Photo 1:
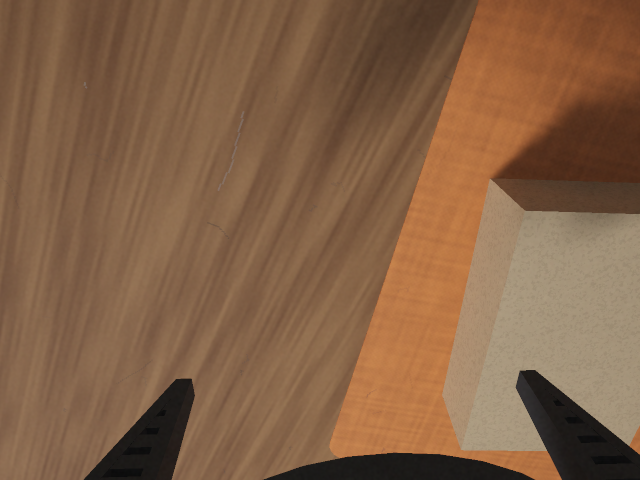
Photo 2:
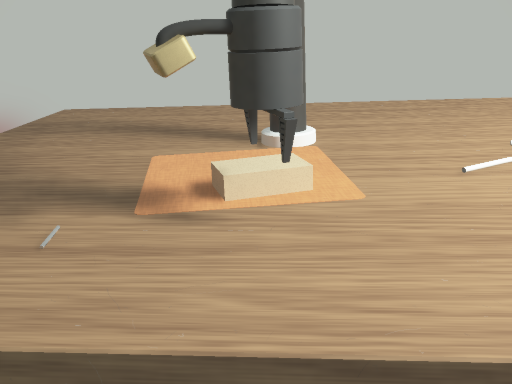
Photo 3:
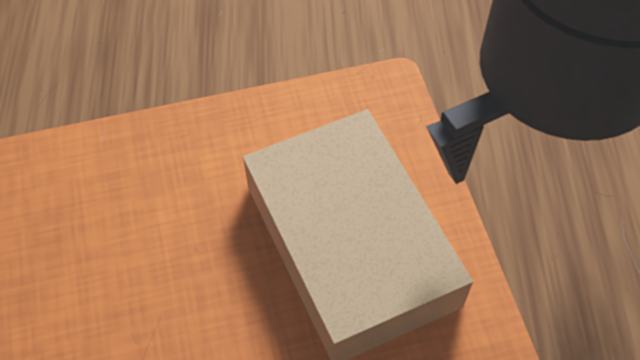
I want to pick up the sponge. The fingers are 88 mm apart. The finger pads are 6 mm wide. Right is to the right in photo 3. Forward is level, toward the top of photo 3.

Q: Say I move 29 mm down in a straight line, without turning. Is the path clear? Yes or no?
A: Yes
